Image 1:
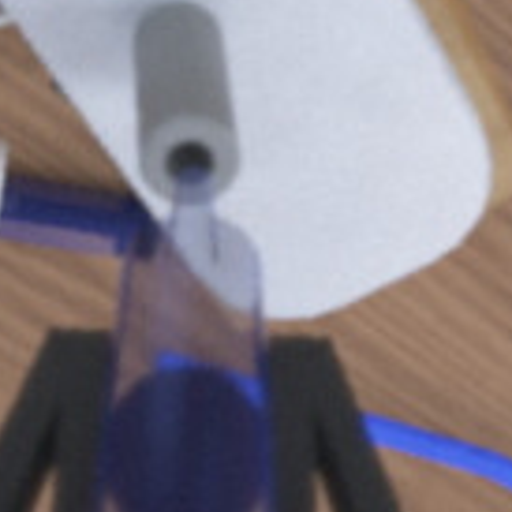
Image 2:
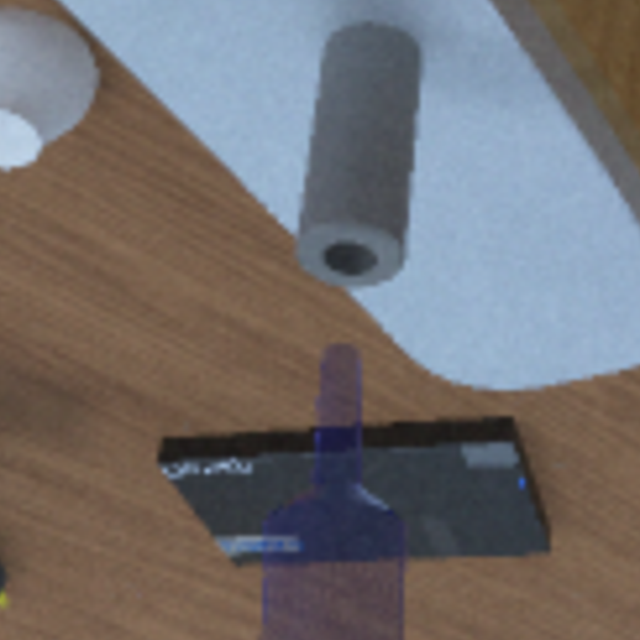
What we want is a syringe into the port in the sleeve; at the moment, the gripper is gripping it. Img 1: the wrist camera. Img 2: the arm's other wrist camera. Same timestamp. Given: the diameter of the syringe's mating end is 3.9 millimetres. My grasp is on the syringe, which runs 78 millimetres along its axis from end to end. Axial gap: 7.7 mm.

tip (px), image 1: [194, 185]
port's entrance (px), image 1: [189, 163]
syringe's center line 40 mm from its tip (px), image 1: [185, 469]
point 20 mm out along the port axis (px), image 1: [202, 293]
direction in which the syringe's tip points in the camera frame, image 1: [0.01, -0.52, 0.85]
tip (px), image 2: [341, 352]
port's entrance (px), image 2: [349, 258]
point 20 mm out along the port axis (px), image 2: [326, 470]
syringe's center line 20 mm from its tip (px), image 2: [334, 585]
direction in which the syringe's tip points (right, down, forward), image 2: [0.03, -0.96, 0.28]
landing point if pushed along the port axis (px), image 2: [349, 276]
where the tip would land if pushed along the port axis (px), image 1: [189, 138]

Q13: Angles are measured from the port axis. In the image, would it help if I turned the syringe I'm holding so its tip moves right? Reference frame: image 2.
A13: Yes

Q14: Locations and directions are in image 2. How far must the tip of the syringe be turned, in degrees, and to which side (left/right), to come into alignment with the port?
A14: 4 degrees, right

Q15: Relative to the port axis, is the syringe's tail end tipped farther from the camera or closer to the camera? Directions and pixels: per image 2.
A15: farther

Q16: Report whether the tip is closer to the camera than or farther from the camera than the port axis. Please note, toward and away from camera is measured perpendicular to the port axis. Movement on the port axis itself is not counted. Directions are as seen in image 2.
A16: farther

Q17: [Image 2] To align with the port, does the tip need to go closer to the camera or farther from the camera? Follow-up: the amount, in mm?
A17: closer, 2.4 mm

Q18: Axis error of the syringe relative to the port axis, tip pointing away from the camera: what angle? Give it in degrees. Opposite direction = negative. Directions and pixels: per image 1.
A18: +5

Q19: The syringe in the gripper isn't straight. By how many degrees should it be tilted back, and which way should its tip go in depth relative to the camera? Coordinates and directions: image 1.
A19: 5°, tip toward the camera
